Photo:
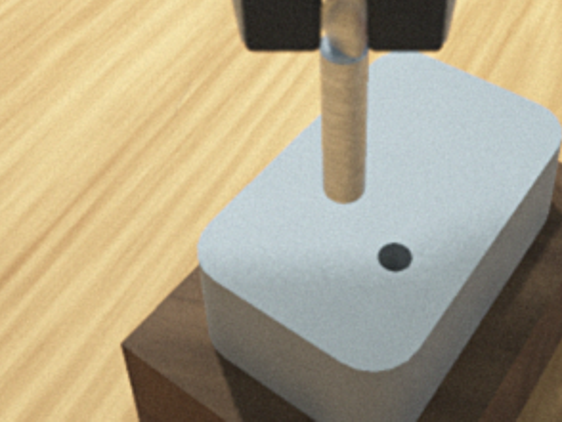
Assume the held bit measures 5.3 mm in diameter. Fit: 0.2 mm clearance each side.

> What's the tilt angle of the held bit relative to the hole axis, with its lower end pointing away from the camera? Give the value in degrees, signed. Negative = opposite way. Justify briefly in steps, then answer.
If it were straight, the held bit would be seen about 41° from end-on
It's seen about 36° from end-on
Its top leans 41 - 36 = 5° toward the camera, so its lower end points away from the camera
=> 5
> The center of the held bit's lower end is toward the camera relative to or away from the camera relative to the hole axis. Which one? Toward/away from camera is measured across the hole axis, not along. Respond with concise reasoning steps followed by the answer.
Lower end at (344, 188), hole at (395, 257)
Gap along the axis ≈ 36.1 mm
Pushed straight in, it lands at (344, 356)
Its miss has a component of 101.3 px toward the camera
Scale that way ≈ 5.69 px/mm
Offset = 101.3 / 5.69 = 17.8 mm
=> toward
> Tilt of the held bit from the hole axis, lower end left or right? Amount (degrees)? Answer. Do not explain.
0°
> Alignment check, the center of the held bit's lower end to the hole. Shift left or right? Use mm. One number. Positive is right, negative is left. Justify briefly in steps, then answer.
Lower end at (344, 188), hole at (395, 257)
Gap along the axis ≈ 36.1 mm
Pushed straight in, it lands at (344, 356)
Its miss has a component of 47.7 px left
Scale that way ≈ 6.51 px/mm
Offset = 47.7 / 6.51 = 7.3 mm
=> 7.3
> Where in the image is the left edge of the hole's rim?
(377, 256)
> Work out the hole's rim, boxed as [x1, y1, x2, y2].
[377, 242, 412, 271]
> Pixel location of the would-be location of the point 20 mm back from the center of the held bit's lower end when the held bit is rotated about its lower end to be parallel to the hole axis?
(343, 66)
